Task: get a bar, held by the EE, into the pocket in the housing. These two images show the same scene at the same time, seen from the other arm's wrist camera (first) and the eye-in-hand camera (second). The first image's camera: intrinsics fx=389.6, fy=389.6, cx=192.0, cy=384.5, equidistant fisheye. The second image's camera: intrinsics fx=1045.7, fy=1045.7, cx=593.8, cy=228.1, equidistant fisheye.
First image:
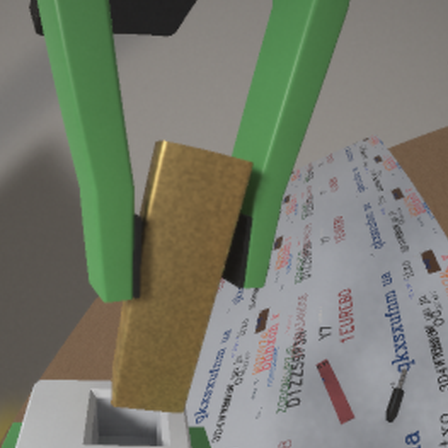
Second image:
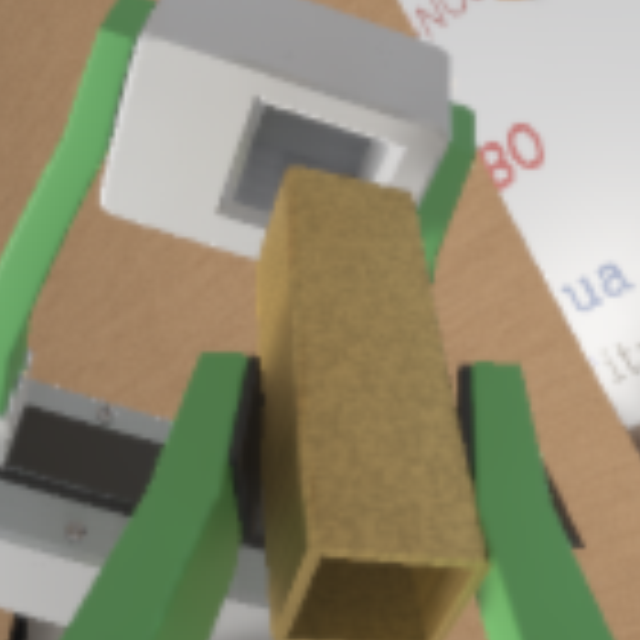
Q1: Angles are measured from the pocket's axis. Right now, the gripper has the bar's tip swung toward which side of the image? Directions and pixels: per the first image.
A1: Left

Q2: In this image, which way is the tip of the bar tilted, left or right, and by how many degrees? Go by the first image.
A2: Left, 7.1 degrees

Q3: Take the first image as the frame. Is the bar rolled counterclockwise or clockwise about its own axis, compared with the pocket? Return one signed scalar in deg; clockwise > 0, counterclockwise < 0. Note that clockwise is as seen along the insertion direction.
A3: -1.6
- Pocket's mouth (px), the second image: (307, 181)
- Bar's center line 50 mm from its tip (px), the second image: (362, 493)
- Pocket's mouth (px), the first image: (127, 415)
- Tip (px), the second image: (333, 230)

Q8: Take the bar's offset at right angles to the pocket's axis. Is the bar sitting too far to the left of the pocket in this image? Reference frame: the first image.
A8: No
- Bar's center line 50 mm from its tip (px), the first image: (185, 214)
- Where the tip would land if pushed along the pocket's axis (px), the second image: (339, 188)

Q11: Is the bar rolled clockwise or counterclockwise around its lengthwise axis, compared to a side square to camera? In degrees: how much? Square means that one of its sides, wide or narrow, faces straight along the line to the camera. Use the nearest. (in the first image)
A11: Counterclockwise, 9.5 degrees

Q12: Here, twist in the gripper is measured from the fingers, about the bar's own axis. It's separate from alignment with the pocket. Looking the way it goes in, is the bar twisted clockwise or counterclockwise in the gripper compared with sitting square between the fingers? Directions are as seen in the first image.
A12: It's twisted clockwise in the gripper.

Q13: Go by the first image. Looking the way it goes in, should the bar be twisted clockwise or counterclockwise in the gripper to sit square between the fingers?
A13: It should be twisted counterclockwise in the gripper.
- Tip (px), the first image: (146, 388)
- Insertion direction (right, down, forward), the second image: [-0.10, -0.64, 0.76]
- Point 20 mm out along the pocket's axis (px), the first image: (128, 361)

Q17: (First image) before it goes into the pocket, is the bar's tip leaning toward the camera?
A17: yes

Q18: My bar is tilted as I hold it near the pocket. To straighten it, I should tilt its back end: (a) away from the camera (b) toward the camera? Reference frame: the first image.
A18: b
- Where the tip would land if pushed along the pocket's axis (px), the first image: (144, 414)
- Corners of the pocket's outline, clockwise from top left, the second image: (263, 110), (390, 152), (347, 245), (229, 208)

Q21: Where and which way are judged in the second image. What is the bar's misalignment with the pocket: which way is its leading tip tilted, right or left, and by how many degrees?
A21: Left, 7.9 degrees
